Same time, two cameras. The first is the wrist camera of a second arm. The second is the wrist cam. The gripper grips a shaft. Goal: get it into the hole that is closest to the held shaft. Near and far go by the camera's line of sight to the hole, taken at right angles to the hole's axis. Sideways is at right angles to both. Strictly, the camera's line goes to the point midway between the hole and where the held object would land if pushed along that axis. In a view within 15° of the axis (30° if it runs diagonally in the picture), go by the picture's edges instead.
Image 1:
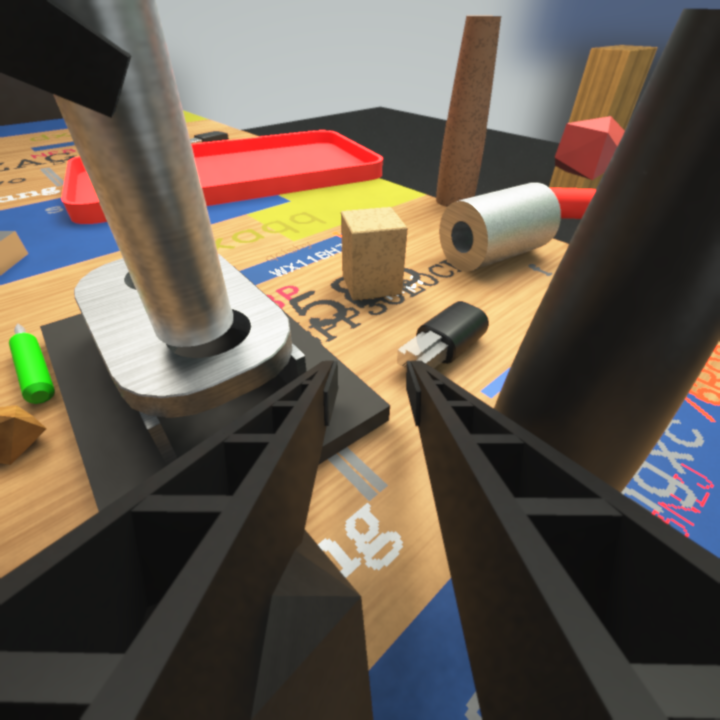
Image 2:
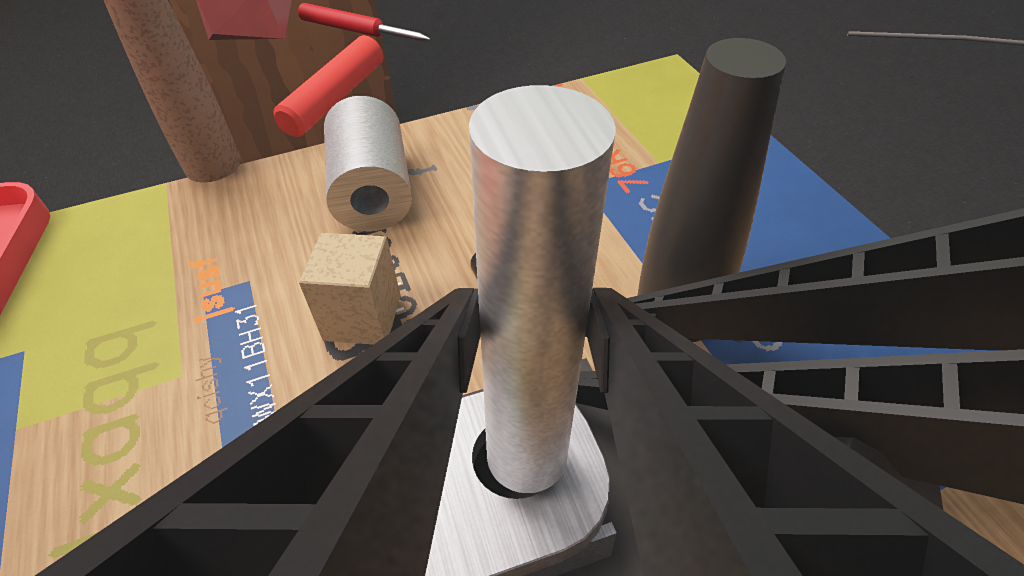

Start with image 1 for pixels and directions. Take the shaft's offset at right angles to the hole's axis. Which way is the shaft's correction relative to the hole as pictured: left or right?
Right
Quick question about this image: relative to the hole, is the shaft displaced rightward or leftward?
It's displaced leftward.
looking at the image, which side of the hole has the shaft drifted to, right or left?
left
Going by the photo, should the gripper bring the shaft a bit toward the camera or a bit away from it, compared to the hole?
A bit away from the camera, 2.5 mm.
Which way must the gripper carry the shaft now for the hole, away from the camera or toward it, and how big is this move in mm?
Away from the camera, 2.5 mm.
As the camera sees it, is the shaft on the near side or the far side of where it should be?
the near side
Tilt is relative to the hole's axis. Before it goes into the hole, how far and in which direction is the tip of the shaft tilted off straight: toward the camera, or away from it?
2° away from the camera
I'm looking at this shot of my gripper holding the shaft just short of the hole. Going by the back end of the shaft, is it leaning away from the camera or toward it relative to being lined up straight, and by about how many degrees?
Toward the camera, 2°
